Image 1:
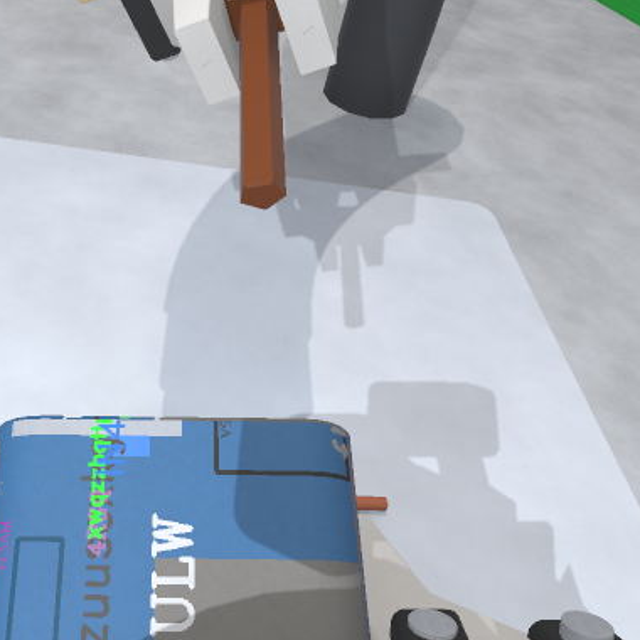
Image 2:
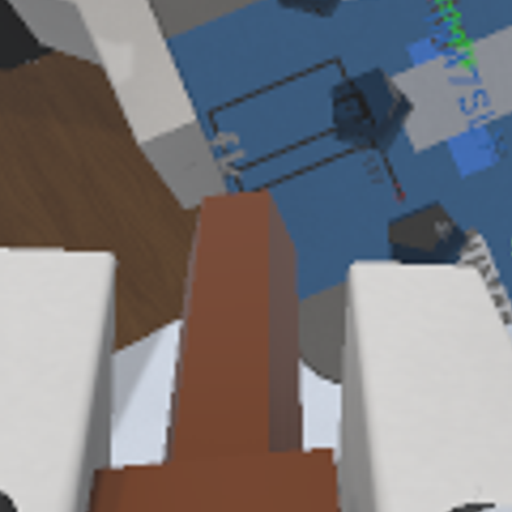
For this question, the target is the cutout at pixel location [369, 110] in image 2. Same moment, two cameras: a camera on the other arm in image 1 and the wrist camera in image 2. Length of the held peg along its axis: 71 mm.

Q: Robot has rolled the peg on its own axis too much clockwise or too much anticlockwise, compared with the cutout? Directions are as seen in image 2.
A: clockwise
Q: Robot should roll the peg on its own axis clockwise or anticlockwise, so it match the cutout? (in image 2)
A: anticlockwise
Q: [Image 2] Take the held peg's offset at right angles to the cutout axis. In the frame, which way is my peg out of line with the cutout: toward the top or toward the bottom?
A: bottom
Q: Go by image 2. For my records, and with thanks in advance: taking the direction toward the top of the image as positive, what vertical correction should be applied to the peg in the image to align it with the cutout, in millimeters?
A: +0.8 mm
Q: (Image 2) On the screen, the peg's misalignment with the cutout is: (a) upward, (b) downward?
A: (b) downward
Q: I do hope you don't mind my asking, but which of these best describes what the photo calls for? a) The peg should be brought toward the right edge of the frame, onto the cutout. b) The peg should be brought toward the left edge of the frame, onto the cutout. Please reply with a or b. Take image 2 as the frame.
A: a
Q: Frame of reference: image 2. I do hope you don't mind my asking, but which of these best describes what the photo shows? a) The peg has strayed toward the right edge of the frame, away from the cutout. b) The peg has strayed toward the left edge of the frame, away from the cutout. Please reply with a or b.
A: b
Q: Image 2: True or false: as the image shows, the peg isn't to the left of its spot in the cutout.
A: False
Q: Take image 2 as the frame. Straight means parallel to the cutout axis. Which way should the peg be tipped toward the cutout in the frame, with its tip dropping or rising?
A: dropping
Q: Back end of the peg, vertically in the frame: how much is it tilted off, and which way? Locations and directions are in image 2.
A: 5°, down
